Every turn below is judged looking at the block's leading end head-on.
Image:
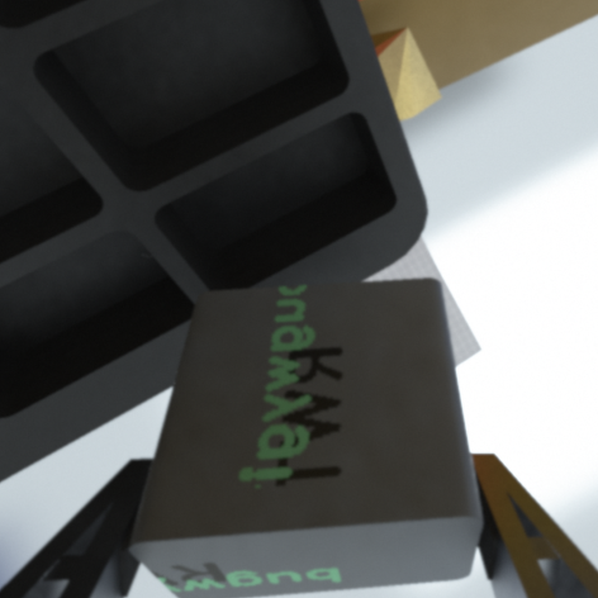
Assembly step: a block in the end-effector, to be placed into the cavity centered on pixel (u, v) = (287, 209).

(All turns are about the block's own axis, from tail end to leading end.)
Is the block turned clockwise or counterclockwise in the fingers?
clockwise

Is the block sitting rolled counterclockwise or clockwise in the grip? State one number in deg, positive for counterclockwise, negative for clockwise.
-7
